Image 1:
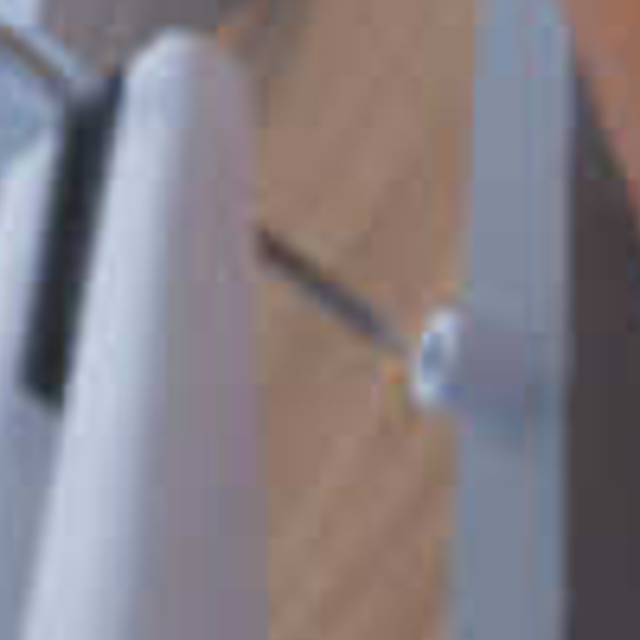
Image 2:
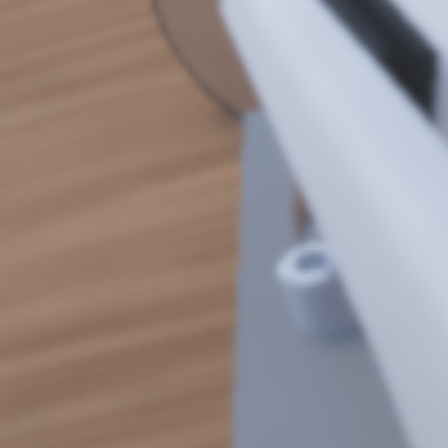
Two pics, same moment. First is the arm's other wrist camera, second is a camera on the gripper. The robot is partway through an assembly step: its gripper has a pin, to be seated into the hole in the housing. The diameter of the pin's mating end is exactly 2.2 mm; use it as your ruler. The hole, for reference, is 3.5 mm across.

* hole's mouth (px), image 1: (431, 357)
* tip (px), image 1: (405, 353)
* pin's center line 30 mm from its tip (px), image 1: (70, 97)
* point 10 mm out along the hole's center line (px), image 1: (293, 314)
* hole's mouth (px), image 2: (310, 261)
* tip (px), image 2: (300, 246)
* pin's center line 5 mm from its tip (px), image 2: (304, 198)
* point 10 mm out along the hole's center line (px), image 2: (279, 171)
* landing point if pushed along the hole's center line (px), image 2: (305, 262)
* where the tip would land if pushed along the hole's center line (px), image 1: (428, 360)

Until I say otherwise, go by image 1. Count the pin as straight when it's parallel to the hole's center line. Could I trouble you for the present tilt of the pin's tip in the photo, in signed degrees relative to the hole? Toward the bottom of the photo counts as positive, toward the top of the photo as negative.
+17°

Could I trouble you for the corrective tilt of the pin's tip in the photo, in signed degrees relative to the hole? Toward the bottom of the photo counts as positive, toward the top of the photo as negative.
-17°

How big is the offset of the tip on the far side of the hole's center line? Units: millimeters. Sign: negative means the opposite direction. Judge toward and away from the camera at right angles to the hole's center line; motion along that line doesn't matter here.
0

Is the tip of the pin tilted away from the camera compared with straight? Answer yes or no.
yes

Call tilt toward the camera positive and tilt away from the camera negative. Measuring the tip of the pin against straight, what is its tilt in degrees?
-14°

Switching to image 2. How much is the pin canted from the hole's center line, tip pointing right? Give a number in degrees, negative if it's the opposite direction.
-22

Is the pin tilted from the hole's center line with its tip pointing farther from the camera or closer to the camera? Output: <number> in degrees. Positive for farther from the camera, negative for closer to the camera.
-3
